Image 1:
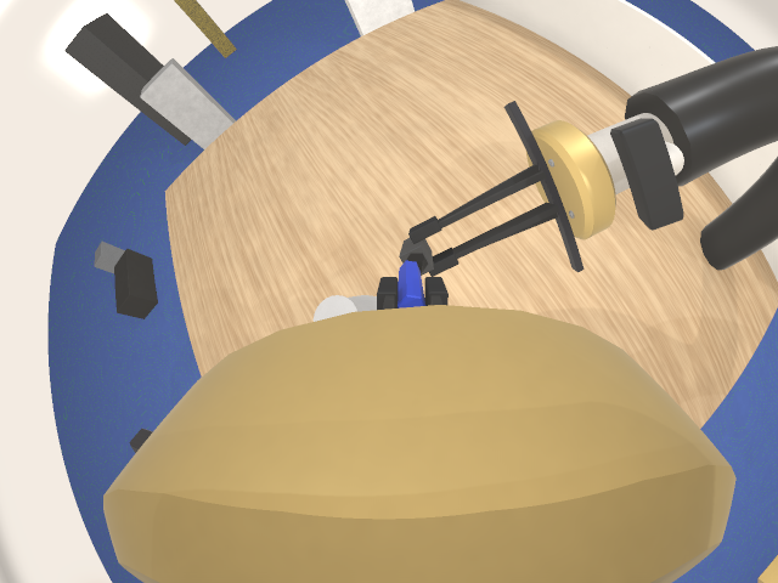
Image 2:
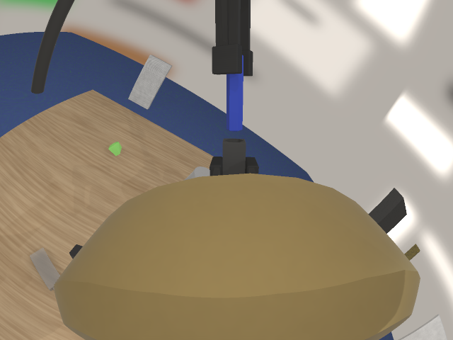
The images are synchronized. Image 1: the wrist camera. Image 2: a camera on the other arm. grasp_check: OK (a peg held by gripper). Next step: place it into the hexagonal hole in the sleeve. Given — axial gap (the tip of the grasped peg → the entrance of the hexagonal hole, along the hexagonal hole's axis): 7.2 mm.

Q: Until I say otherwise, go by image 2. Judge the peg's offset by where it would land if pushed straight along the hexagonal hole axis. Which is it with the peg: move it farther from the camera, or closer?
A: Move it closer to the camera, 4.1 mm.
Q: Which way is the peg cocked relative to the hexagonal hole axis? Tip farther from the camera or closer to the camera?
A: farther
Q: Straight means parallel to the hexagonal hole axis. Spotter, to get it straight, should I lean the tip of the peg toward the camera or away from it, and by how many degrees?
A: Toward the camera, 4°
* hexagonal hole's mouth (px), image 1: (416, 263)
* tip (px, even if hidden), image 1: (409, 269)
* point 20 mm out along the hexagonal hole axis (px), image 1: (415, 273)
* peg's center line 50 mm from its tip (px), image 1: (411, 303)
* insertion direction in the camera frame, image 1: [0.11, -0.37, 0.92]
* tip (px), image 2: (234, 129)
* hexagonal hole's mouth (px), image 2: (234, 140)
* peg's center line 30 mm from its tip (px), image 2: (234, 89)
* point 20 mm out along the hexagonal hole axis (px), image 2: (234, 113)
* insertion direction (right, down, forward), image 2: [0.00, 0.93, 0.37]
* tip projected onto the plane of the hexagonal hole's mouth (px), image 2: (234, 139)
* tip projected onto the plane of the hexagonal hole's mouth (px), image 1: (410, 266)
